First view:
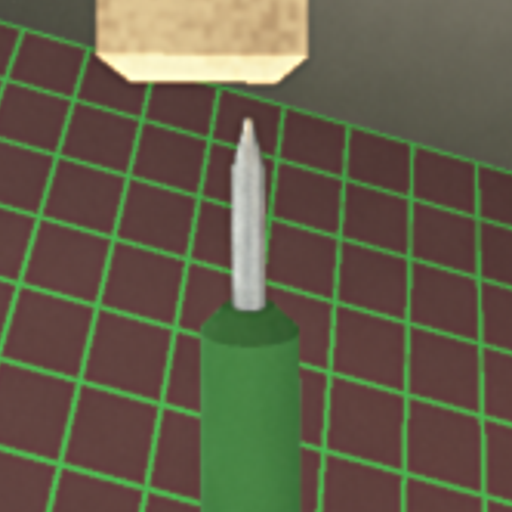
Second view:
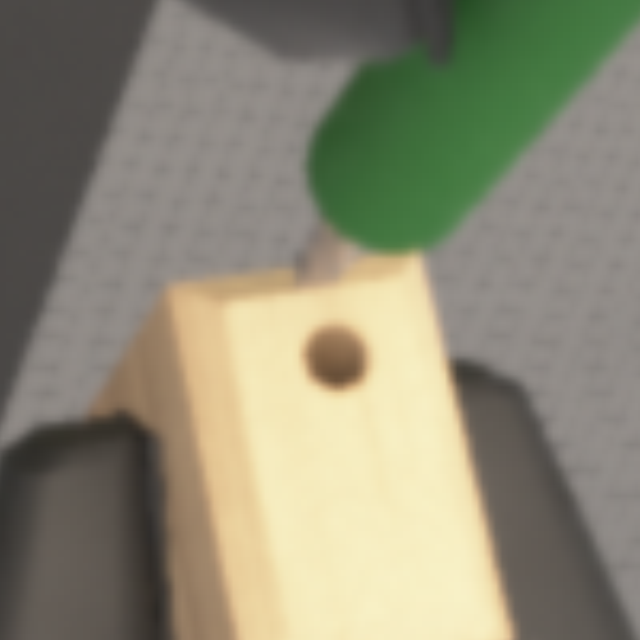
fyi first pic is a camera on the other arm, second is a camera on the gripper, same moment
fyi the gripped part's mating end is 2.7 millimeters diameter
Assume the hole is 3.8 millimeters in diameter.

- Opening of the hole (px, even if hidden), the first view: (207, 50)
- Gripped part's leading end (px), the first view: (248, 118)
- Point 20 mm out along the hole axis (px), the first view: (207, 298)
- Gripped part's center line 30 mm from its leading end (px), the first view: (250, 487)
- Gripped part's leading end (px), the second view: (298, 287)
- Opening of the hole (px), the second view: (337, 354)
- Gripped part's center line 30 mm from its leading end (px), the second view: (471, 69)
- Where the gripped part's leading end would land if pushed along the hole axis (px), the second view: (271, 324)
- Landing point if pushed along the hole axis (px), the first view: (248, 47)
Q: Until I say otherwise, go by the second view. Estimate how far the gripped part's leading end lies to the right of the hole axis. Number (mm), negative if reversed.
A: -3.8
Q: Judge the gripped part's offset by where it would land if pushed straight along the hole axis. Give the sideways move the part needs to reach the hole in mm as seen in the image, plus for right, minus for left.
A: +3.8 mm
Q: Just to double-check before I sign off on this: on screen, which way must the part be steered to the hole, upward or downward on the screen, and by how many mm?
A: Downward, 1.3 mm
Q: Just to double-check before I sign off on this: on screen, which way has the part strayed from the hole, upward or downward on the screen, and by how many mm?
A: Upward, 1.3 mm
